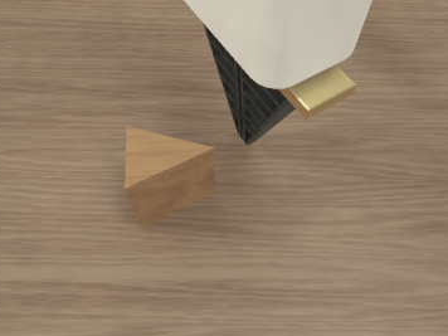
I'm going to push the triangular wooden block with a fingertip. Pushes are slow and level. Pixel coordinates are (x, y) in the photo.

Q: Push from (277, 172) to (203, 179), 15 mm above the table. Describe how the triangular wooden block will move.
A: It slides along with almost no turn.
